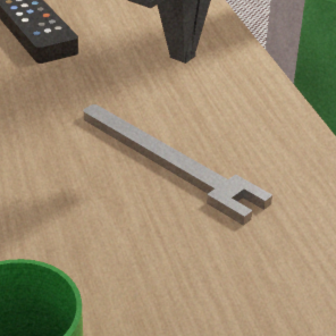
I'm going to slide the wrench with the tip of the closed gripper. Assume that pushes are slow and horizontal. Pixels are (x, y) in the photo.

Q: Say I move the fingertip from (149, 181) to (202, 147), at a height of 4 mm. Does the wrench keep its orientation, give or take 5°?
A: No.
